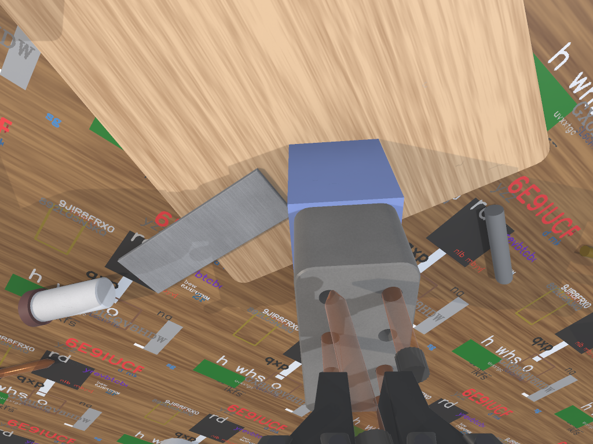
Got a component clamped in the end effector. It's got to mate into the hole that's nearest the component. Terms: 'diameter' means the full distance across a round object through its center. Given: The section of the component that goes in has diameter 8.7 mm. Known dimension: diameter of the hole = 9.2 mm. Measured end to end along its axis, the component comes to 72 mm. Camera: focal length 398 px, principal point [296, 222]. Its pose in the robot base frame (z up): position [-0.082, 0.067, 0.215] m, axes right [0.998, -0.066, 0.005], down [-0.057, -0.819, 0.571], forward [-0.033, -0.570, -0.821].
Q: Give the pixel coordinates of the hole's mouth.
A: [329, 297]
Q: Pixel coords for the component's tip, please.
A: [332, 292]
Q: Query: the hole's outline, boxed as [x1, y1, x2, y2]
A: [318, 289, 339, 304]
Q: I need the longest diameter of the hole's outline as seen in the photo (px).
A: 21
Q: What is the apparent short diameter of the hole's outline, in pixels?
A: 15
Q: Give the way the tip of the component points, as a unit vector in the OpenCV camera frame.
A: [-0.09, -0.48, 0.87]
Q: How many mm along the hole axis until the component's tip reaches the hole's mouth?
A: 7.4 mm
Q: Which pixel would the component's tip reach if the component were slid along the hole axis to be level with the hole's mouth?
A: [331, 279]
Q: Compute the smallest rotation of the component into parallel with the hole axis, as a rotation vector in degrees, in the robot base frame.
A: [6, -5, 0]
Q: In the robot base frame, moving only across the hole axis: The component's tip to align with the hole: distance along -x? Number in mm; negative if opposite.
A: 1.0
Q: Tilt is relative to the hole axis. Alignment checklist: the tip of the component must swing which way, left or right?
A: right
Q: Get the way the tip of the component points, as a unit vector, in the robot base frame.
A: [-0.09, -0.10, -0.99]
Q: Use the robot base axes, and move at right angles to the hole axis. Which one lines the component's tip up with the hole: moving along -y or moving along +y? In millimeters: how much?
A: 10.7 mm -y
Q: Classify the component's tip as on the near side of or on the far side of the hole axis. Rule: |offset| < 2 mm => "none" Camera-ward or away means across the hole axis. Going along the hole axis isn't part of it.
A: Near side
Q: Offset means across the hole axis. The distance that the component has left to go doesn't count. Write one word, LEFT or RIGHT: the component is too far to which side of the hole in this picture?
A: RIGHT
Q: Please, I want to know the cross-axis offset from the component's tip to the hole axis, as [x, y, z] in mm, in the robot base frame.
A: [-1.0, -10.7, 0.0]
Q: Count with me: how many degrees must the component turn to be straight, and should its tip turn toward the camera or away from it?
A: 5 degrees, toward the camera.
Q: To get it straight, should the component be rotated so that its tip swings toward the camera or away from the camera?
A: Toward the camera
